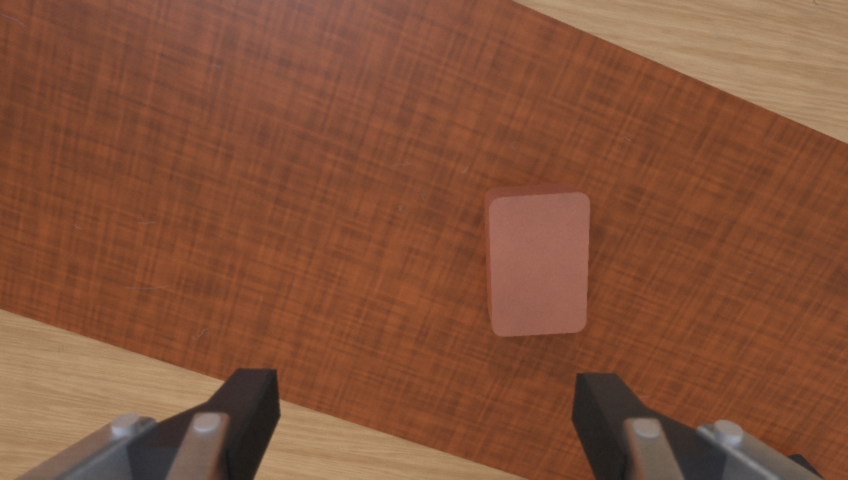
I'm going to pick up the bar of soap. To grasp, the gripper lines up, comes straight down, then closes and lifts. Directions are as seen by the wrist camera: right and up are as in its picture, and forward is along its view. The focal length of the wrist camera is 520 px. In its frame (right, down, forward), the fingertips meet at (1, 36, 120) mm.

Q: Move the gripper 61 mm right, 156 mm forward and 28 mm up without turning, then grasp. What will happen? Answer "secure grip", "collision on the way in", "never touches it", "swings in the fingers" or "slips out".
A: secure grip
